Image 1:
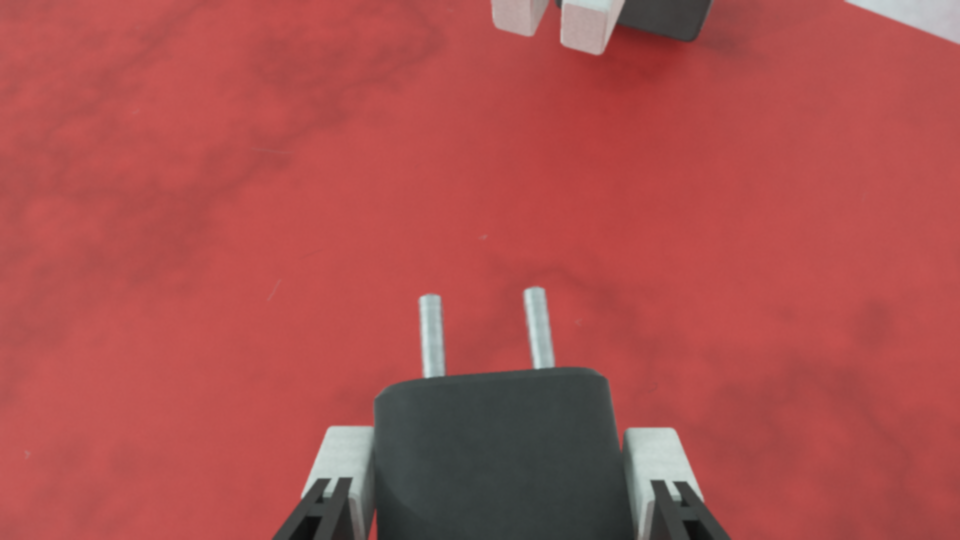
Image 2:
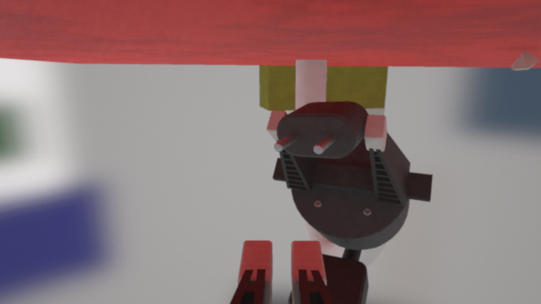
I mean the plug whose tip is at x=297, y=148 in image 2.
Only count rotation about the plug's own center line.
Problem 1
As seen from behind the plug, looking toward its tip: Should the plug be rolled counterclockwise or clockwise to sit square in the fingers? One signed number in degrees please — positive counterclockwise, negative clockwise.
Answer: +5
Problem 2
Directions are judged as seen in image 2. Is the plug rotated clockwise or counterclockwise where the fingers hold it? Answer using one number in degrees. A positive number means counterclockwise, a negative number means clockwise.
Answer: +5
